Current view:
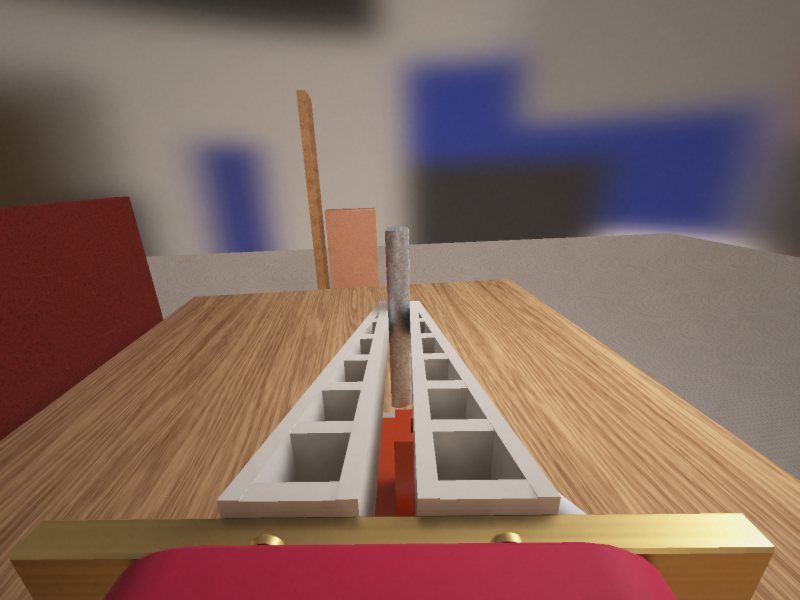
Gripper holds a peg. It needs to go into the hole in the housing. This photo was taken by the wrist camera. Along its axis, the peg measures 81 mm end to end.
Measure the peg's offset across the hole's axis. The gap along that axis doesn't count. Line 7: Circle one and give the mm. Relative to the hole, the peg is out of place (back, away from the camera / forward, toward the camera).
Back, away from the camera, 5.6 mm
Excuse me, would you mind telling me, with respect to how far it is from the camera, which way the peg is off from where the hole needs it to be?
Too far from the camera
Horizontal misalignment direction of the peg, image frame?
left
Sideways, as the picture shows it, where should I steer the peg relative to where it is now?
Further right
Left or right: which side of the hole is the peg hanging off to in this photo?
left
